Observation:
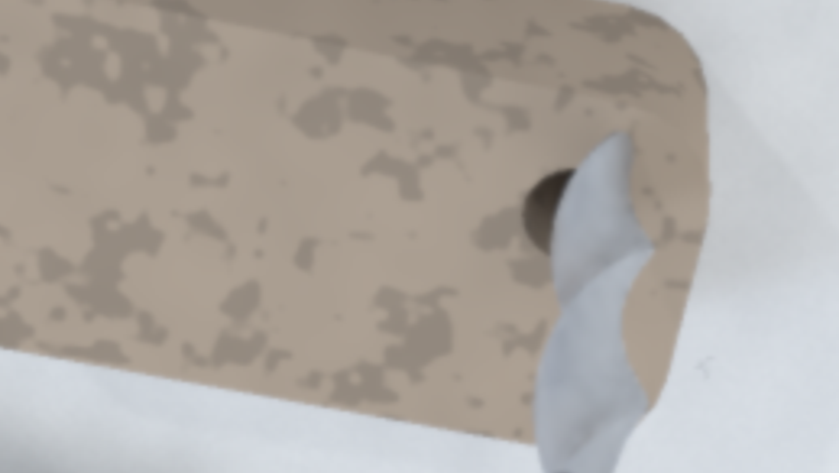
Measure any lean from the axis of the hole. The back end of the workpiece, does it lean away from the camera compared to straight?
Yes

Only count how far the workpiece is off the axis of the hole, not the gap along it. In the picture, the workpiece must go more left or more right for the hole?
More left

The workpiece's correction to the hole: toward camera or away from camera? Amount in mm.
Away from camera, 4.2 mm.
